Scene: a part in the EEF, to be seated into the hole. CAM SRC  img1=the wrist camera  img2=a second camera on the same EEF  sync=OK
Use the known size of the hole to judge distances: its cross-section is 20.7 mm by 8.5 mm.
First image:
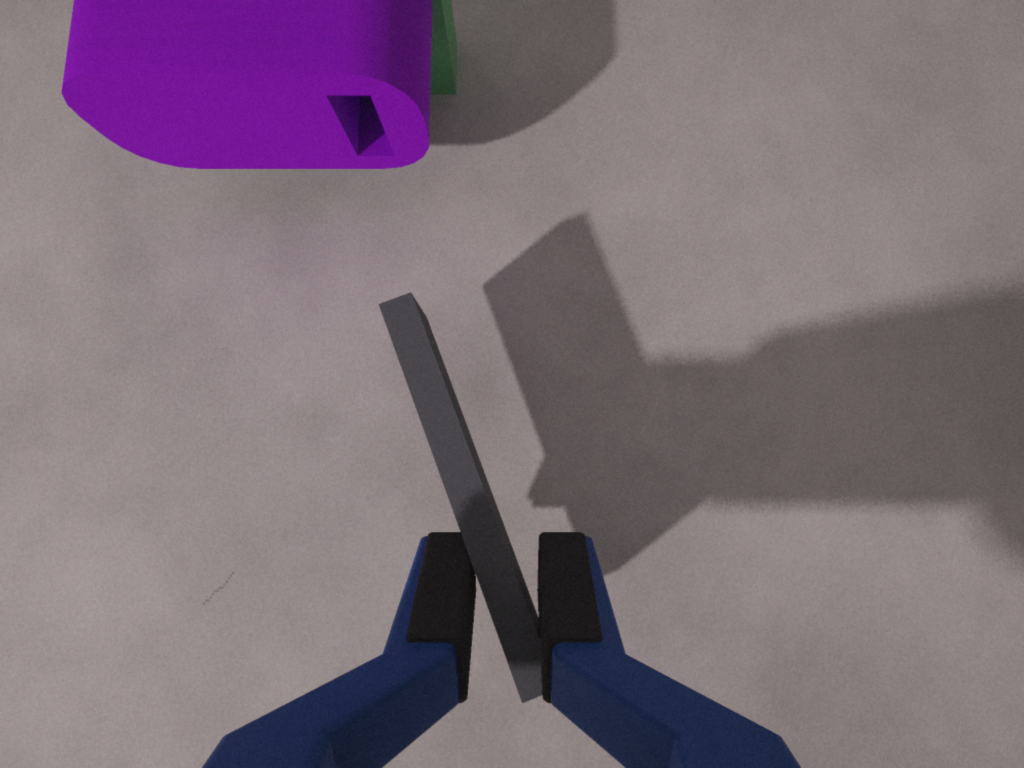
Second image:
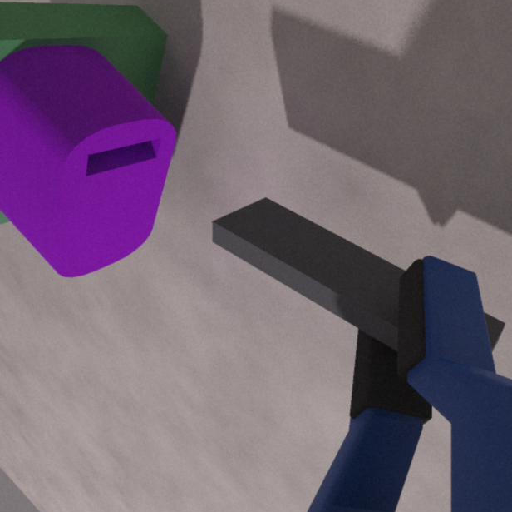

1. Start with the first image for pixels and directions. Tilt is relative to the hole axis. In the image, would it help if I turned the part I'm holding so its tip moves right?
Yes

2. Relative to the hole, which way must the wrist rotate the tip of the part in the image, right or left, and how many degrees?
Right, 20.5 degrees

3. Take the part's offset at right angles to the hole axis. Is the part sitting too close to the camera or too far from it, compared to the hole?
Too far

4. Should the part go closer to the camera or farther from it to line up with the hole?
Closer

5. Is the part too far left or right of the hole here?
right
